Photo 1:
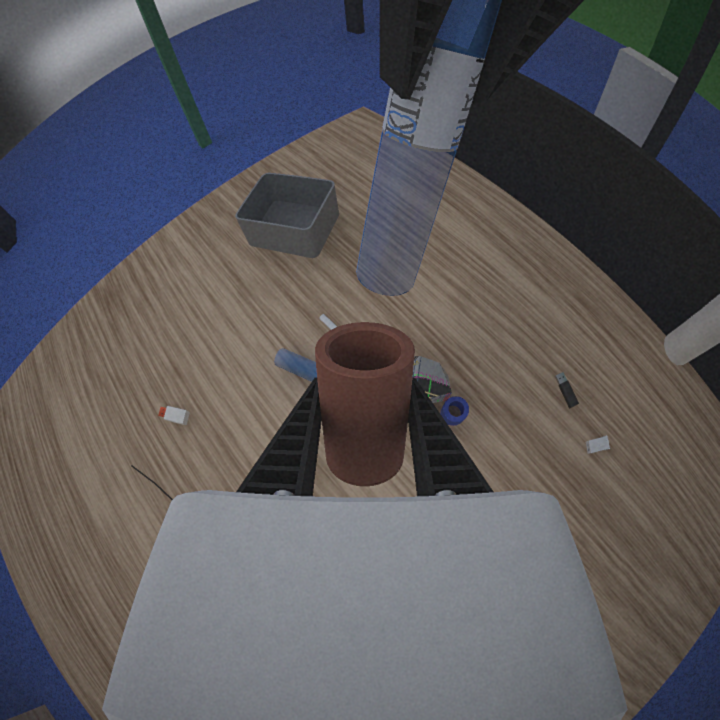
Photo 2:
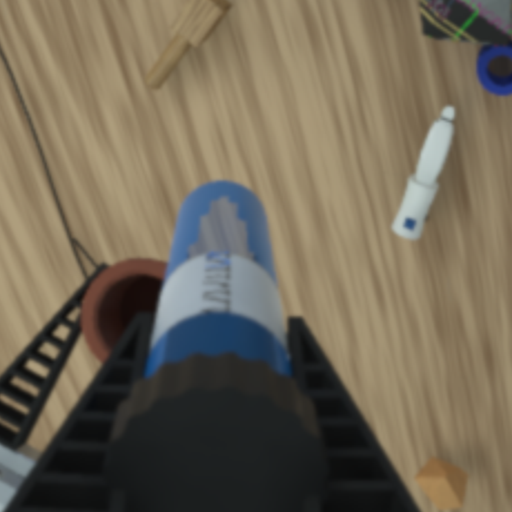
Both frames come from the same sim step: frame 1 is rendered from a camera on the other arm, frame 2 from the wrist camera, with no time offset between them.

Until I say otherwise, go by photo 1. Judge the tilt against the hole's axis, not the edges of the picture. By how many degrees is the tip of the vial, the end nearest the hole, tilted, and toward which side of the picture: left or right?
9° to the left
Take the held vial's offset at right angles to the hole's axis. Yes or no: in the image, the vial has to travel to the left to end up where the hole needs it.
Yes
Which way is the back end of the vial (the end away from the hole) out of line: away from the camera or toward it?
Toward it
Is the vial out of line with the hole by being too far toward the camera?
No
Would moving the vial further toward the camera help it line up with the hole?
Yes
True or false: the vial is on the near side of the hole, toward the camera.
False
